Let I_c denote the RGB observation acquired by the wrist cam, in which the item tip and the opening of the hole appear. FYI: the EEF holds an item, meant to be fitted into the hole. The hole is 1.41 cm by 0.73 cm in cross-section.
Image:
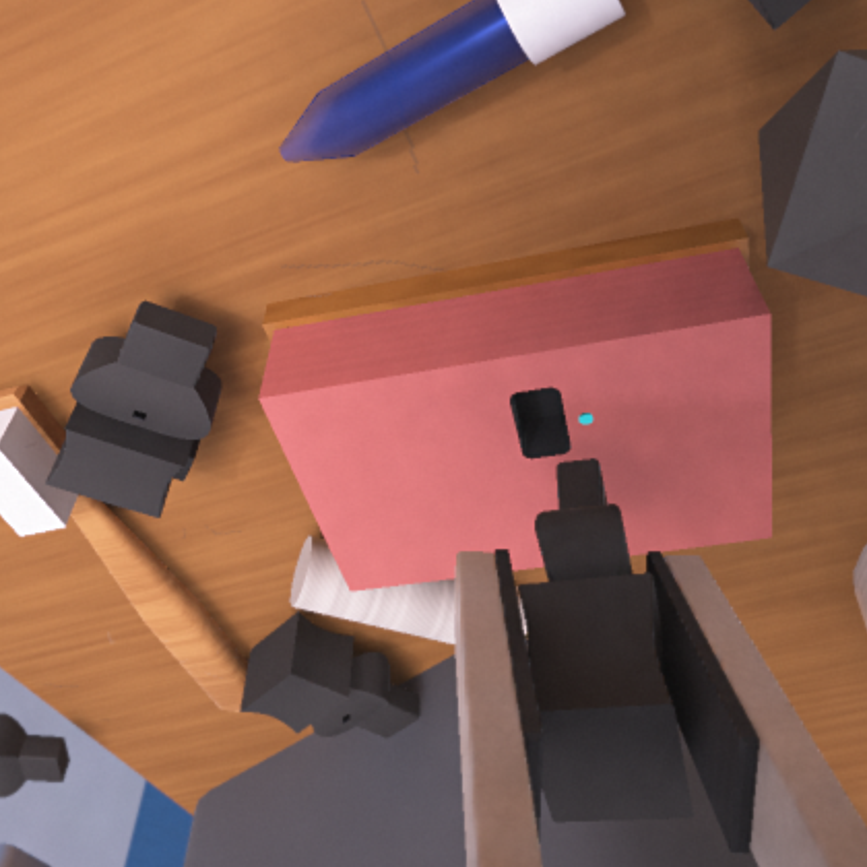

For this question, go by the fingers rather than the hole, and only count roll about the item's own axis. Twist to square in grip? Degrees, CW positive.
+14.8°

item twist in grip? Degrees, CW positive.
-14.8°

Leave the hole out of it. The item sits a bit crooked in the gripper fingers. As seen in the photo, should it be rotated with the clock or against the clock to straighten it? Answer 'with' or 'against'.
with

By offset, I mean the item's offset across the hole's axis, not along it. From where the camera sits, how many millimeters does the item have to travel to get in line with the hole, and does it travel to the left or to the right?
4.4 mm, to the left

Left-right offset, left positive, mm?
-4.4 mm

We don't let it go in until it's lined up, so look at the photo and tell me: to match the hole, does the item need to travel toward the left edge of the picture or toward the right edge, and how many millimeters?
Toward the left edge, 4.4 mm

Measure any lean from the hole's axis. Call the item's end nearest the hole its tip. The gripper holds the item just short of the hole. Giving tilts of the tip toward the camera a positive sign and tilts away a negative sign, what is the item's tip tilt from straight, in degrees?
-5.2°

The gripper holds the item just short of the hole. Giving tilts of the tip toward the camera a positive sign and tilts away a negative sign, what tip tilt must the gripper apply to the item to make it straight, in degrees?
+5.2°

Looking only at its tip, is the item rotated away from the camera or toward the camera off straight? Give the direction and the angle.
Away from the camera, 5.2°

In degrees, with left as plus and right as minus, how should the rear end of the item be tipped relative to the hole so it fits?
-3.6°
